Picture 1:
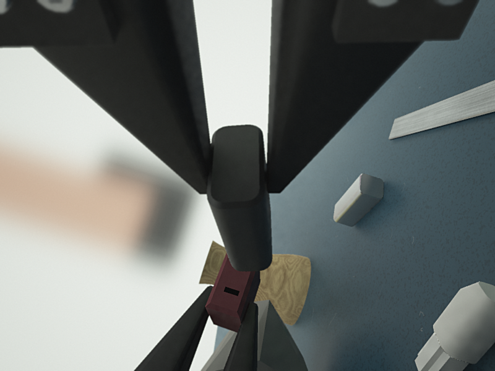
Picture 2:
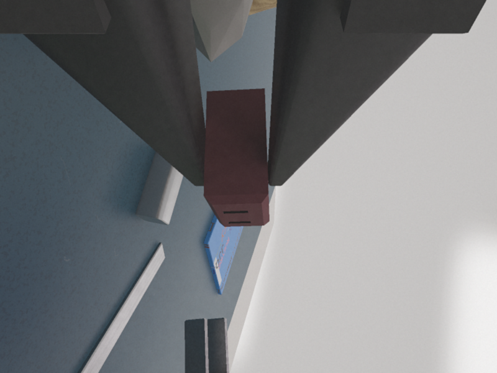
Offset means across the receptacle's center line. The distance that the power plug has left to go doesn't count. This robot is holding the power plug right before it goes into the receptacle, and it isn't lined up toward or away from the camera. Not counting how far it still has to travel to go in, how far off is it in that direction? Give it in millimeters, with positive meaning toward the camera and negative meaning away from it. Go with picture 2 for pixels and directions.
-5 mm
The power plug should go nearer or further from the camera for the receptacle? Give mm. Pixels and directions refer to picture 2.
Nearer, 5 mm.
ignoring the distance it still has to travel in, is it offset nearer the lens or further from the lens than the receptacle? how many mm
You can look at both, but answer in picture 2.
further from the lens, 5 mm
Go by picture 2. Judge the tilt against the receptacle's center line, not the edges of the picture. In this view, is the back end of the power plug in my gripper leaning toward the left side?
No
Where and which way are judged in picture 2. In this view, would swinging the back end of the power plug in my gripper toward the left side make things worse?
No
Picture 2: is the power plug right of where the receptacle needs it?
no
